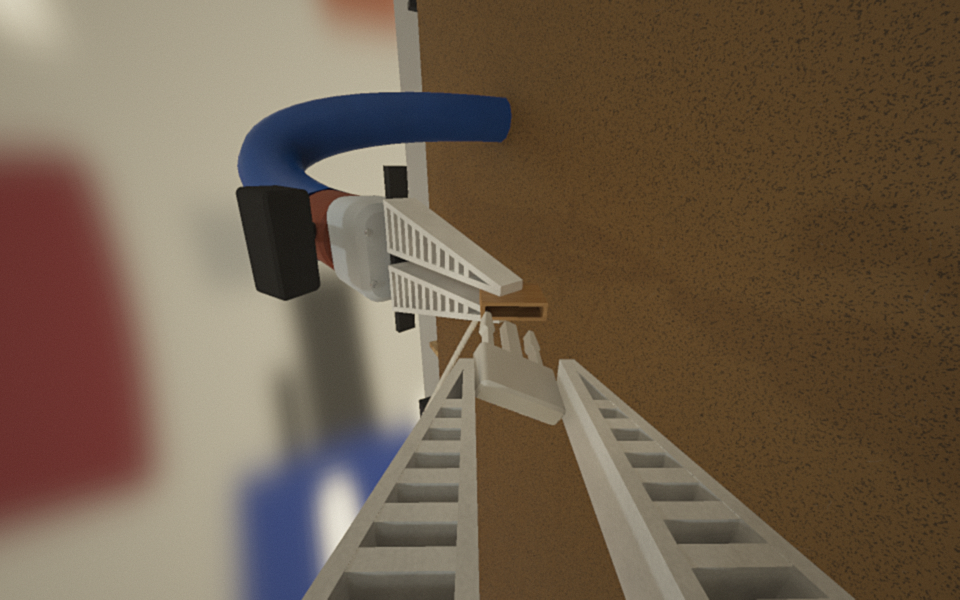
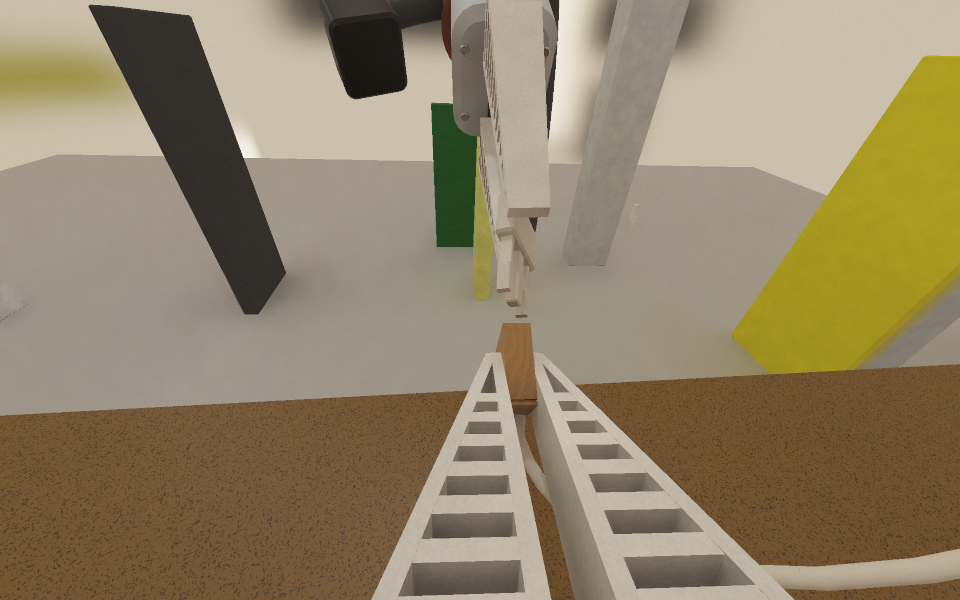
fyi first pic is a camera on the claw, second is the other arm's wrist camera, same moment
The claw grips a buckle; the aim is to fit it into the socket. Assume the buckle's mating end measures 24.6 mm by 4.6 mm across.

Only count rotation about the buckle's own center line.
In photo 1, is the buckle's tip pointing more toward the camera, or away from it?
away

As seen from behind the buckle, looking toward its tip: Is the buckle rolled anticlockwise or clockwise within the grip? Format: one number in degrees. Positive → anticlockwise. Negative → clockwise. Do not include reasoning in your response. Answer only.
-25.9
